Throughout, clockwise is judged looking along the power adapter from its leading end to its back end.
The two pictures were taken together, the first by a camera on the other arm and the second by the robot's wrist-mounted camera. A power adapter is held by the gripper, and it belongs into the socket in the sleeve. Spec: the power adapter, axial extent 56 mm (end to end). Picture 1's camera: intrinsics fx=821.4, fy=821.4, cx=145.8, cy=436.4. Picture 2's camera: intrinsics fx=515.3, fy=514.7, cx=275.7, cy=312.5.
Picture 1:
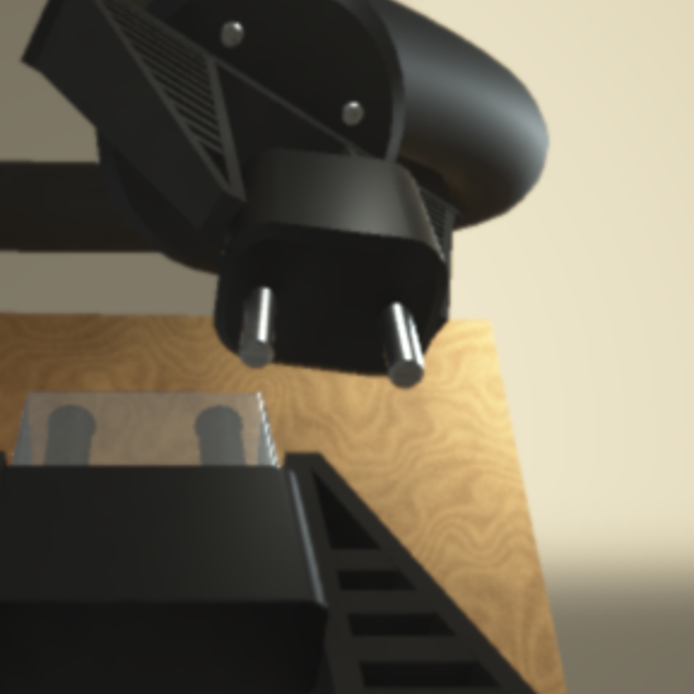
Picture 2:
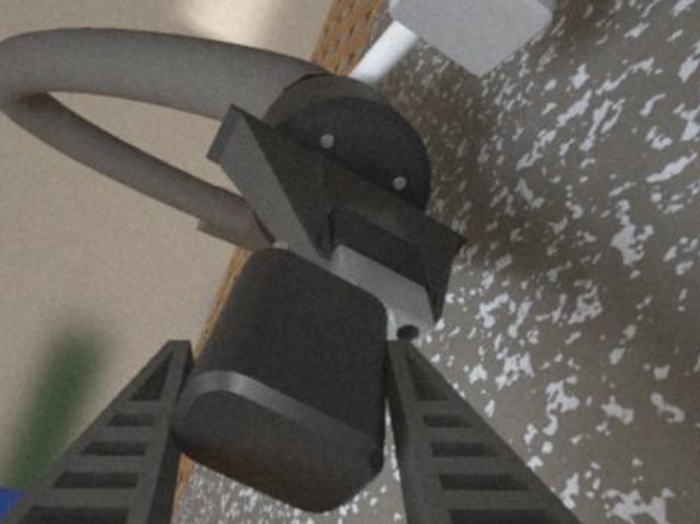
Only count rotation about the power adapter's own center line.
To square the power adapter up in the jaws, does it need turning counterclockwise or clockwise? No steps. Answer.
clockwise
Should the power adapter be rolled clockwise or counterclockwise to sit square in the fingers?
clockwise
